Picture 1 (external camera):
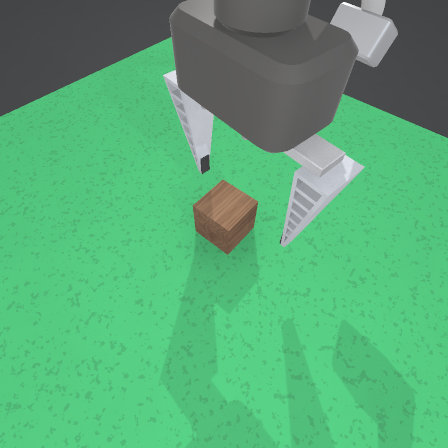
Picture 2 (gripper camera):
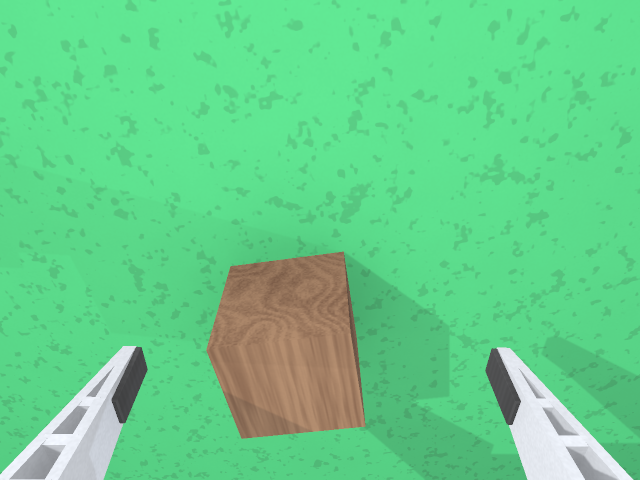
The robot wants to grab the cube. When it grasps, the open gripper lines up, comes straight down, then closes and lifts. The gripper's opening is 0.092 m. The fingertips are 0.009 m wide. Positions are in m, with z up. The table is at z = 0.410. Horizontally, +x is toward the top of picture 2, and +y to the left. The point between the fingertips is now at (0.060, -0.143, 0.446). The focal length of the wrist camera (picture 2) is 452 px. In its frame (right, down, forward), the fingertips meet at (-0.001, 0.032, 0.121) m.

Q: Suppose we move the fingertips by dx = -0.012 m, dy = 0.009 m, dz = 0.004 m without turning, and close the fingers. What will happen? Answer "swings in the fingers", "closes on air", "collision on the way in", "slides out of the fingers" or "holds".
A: closes on air
